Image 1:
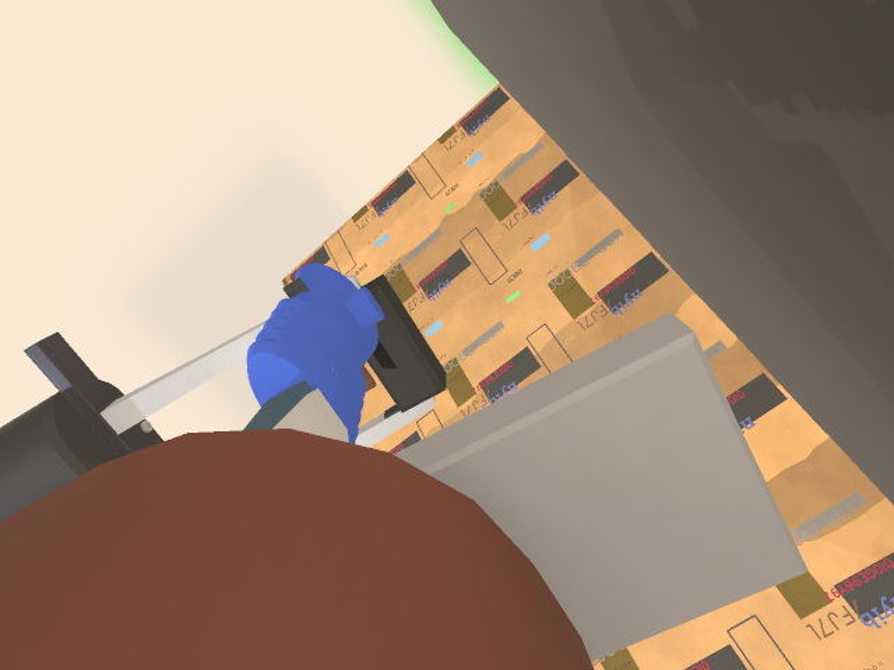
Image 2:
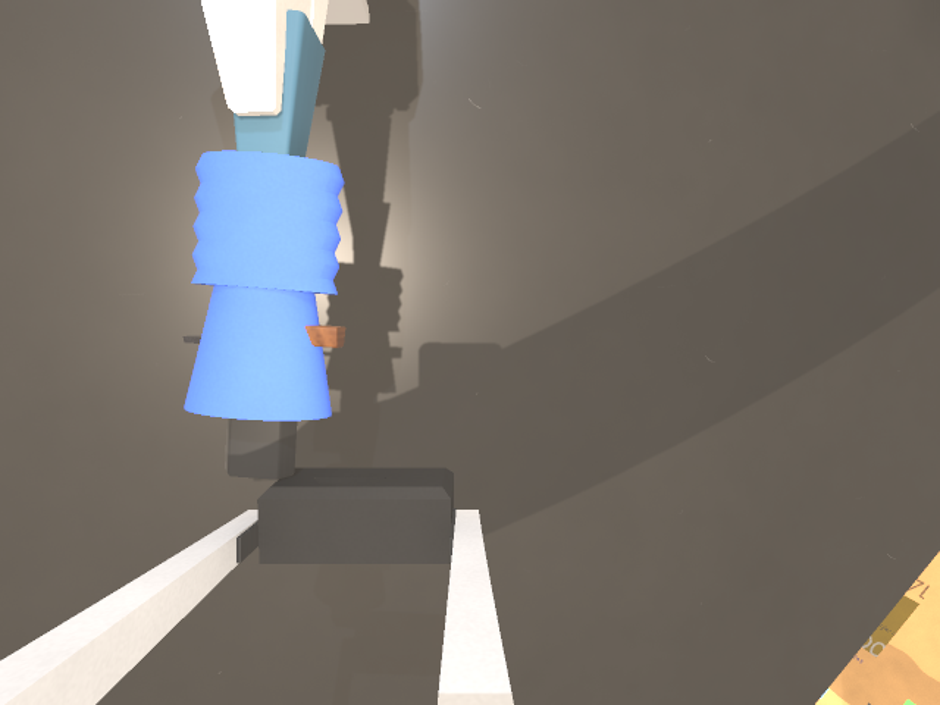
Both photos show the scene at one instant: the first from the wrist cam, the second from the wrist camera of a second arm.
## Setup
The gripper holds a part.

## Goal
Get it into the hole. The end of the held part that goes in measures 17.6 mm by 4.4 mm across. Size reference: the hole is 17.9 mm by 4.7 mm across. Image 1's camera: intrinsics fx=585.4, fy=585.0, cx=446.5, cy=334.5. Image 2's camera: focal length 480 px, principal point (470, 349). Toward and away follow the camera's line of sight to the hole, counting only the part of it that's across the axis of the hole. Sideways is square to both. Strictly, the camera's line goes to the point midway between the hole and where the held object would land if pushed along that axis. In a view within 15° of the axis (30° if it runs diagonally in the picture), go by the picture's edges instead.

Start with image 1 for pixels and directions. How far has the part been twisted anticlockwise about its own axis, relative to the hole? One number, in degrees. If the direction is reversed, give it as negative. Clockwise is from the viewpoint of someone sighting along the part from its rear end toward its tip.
0

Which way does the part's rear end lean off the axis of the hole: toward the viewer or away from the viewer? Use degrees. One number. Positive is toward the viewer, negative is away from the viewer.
-2

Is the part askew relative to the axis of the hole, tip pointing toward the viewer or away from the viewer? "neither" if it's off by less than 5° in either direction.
neither

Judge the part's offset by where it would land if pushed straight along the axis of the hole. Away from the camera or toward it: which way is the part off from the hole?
toward

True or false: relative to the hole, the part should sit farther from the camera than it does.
True

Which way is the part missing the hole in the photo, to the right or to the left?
It's missing it to the left.

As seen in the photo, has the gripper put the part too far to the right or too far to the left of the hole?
It has put it too far to the left.
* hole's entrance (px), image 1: (378, 350)
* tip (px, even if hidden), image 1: (343, 295)
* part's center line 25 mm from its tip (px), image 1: (333, 323)
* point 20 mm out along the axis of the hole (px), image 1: (371, 373)
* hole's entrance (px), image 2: (347, 480)
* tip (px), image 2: (256, 475)
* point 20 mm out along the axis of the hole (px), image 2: (346, 400)
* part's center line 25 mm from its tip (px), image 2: (261, 375)
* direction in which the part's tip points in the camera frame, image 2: [-0.07, 1.00, 0.06]
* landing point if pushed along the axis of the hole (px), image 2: (256, 479)
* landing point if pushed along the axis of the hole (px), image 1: (343, 294)
